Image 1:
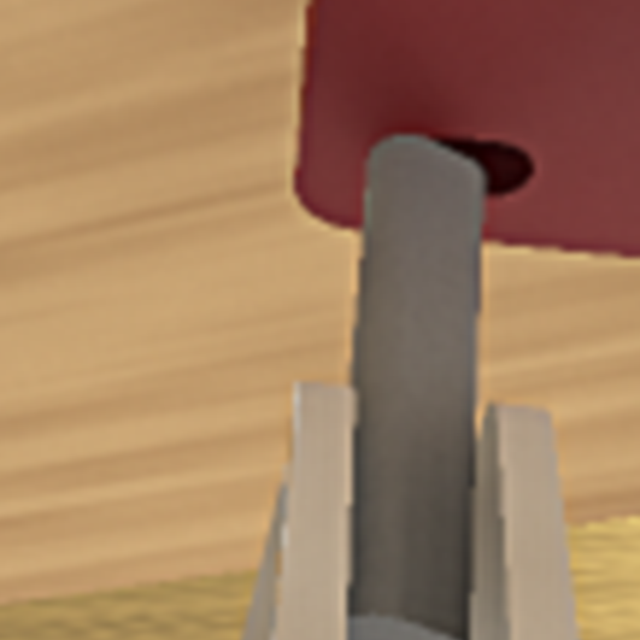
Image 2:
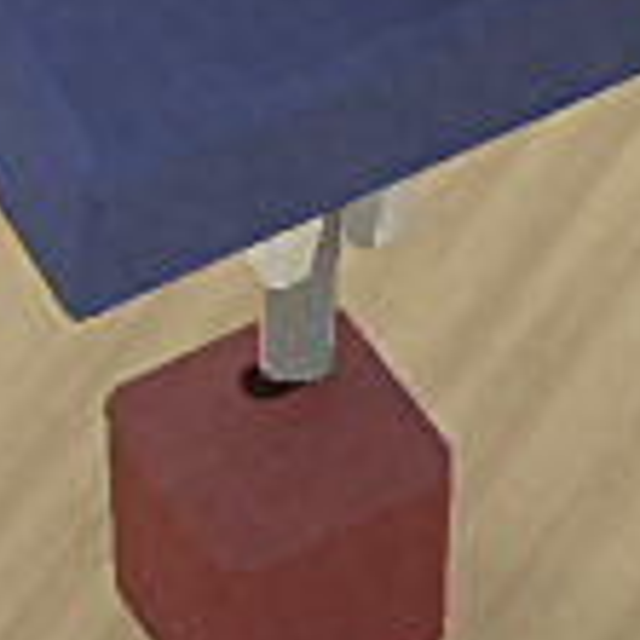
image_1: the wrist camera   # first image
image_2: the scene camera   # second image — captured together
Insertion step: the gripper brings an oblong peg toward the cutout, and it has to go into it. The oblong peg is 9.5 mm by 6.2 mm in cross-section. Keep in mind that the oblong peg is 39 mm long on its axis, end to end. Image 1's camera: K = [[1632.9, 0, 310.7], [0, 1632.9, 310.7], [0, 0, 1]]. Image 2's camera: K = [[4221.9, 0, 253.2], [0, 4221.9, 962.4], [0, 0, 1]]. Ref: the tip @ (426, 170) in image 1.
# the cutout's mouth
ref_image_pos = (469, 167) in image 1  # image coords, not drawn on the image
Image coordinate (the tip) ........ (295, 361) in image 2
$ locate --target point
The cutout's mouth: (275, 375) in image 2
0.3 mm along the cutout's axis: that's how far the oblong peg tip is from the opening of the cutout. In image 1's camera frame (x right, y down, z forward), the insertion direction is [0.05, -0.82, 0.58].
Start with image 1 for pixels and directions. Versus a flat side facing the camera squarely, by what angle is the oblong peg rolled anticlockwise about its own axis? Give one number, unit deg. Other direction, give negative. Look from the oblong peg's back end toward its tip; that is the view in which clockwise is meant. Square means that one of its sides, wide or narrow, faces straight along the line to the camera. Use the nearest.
-32.7
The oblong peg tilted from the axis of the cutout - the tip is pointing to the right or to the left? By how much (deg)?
Right, 2.0°
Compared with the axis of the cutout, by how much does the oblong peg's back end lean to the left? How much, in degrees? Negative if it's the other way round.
2.0
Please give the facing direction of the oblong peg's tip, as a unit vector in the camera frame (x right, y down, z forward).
[0.09, -0.81, 0.58]
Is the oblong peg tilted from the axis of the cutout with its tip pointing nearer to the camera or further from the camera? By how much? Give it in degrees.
Further, 0.7°
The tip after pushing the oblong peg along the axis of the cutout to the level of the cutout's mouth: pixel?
(426, 167)
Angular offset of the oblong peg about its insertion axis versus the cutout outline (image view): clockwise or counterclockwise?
clockwise
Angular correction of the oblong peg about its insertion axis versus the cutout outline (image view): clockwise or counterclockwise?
counterclockwise
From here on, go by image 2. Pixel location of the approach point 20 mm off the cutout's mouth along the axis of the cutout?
(274, 272)
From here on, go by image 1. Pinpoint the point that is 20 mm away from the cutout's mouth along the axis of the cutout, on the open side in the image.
(471, 387)
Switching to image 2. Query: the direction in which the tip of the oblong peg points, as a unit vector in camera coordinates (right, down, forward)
[-0.03, 0.54, 0.84]
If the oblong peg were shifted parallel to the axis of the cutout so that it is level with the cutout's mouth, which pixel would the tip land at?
(295, 363)
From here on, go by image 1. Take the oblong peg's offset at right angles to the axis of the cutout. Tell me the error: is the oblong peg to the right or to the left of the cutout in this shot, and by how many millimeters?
To the left, 3.3 millimeters
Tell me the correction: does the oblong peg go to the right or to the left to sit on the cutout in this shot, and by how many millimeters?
To the right, 3.3 millimeters
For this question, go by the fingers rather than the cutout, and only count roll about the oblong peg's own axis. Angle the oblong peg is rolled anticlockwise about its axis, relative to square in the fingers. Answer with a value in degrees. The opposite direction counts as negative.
-26.2
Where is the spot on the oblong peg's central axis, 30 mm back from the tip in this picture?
(405, 514)
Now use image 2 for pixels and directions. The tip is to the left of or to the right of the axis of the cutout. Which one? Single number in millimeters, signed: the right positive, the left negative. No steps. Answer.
2.6
